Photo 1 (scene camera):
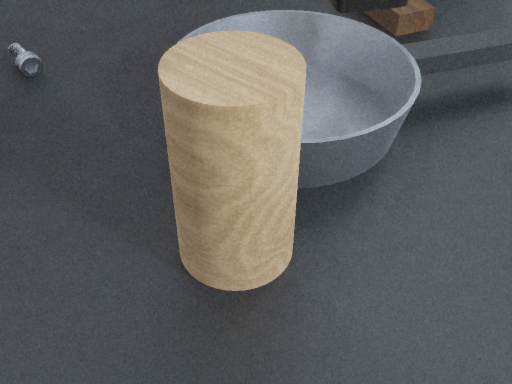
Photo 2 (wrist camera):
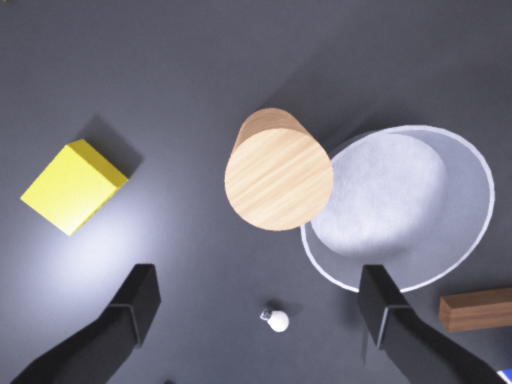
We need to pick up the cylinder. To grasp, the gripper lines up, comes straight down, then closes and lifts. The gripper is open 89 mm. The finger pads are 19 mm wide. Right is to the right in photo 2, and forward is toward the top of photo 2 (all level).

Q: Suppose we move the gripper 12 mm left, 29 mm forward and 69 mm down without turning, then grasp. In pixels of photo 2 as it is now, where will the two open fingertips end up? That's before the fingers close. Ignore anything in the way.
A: [170, 172] and [309, 172]

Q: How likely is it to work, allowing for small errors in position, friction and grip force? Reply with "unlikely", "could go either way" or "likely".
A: unlikely
